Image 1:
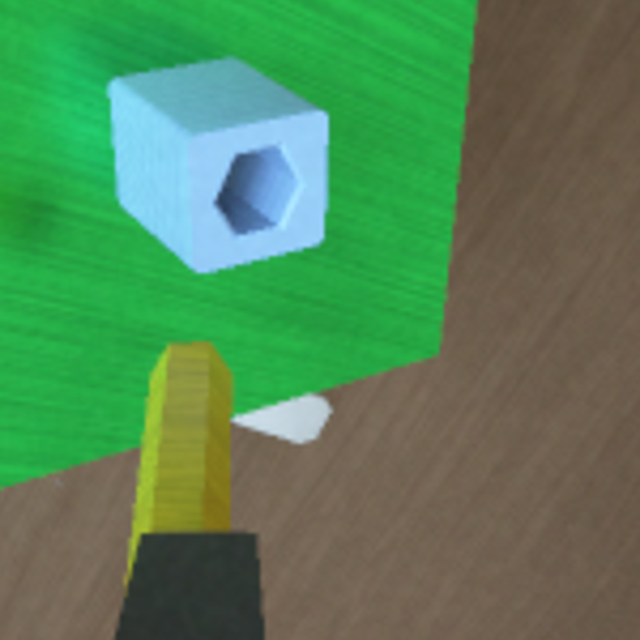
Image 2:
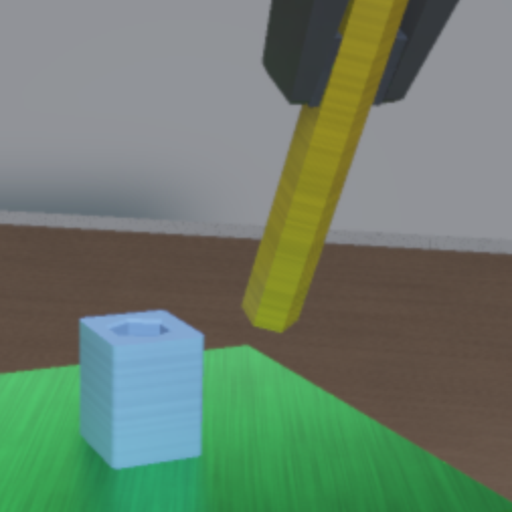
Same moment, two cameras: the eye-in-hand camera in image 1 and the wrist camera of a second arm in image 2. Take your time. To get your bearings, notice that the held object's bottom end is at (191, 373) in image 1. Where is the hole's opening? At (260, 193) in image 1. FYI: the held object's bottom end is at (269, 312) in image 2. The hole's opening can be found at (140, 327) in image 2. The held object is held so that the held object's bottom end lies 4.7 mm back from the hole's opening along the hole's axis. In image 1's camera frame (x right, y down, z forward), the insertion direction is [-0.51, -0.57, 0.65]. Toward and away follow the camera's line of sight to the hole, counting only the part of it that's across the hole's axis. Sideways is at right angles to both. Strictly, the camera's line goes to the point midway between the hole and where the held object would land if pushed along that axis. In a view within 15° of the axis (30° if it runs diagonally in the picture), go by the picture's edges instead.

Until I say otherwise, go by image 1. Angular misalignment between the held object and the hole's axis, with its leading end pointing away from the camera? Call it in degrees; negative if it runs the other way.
21
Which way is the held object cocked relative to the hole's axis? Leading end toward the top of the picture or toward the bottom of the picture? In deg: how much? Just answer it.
up, 20°
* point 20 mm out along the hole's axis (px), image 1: (335, 249)
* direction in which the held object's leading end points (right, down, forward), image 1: [-0.03, -0.63, 0.77]
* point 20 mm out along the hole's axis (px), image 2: (141, 232)
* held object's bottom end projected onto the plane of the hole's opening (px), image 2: (268, 334)
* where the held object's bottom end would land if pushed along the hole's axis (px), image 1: (177, 359)
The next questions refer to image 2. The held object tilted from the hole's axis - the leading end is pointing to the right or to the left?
left
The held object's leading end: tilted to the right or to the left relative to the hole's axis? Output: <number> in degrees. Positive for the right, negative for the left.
-10
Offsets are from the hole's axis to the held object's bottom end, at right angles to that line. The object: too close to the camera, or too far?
Too close
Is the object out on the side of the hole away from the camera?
No
